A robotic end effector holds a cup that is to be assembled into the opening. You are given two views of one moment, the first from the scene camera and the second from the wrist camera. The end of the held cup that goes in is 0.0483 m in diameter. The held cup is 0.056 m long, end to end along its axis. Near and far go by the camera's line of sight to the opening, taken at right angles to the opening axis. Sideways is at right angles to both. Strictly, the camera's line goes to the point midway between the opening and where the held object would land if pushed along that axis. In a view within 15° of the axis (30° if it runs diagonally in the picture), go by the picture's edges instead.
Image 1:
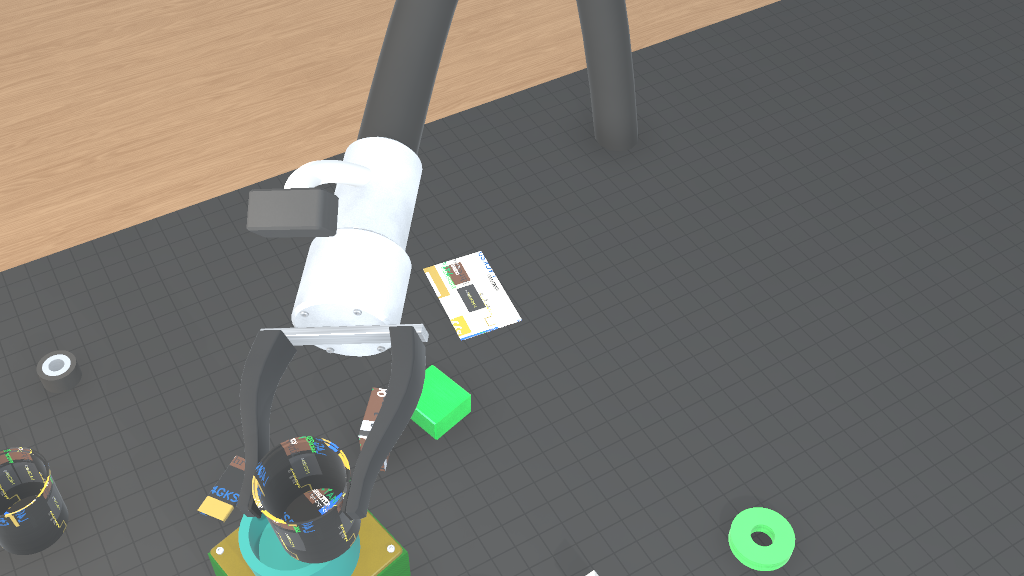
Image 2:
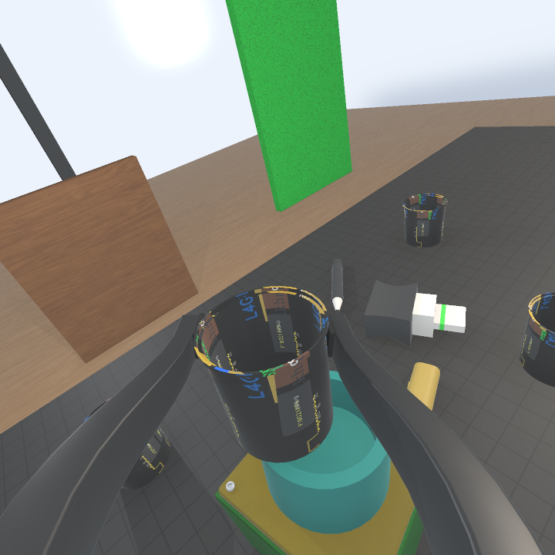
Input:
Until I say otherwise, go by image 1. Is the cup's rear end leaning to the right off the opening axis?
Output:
yes

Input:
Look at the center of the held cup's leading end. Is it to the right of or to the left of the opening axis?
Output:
right

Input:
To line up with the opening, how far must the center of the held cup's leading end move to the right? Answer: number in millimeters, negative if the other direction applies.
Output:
-13.8

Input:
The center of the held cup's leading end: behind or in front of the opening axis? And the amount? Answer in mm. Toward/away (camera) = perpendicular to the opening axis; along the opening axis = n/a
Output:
in front, 11.4 mm
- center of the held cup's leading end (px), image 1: (319, 524)
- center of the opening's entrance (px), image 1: (293, 527)
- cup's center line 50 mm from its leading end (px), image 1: (303, 484)
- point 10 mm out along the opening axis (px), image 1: (289, 520)
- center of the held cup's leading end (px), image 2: (282, 413)
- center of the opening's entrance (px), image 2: (320, 419)
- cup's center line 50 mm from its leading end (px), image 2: (263, 333)
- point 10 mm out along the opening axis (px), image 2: (319, 405)
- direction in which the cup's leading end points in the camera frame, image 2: [0.17, 0.85, 0.49]
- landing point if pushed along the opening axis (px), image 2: (284, 423)
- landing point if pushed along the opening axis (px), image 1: (322, 530)
